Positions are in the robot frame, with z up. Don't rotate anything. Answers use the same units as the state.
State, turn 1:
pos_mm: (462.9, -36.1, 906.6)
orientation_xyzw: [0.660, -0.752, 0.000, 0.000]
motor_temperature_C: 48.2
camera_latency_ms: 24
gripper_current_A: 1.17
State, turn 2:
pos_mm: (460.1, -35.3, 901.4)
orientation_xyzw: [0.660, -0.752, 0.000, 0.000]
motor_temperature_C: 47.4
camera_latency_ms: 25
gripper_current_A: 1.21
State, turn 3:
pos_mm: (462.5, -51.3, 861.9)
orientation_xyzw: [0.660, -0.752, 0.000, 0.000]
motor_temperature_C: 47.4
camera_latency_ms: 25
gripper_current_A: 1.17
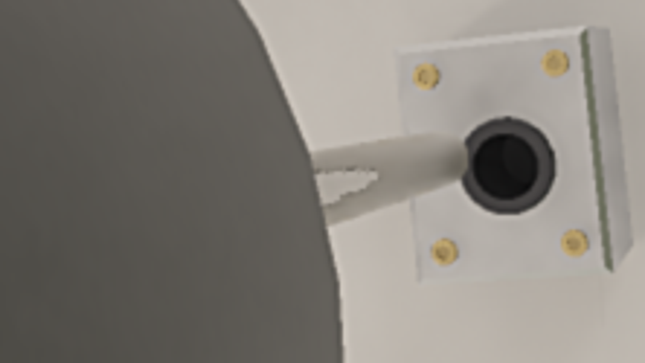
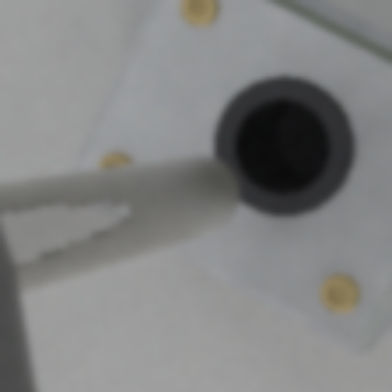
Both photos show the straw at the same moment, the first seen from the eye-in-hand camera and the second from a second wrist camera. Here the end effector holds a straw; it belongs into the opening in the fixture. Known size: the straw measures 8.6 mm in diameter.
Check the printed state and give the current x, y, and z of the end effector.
(462.5, -51.3, 861.9)
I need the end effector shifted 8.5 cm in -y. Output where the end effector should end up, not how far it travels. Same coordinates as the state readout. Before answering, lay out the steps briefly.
Now at (462.5, -51.3, 861.9)
Move by (0.0, -85.0, 0.0)
x: 462.5 + 0.0 = 462.5
y: -51.3 - 85.0 = -136.3
z: 861.9 + 0.0 = 861.9
Answer: (462.5, -136.3, 861.9)
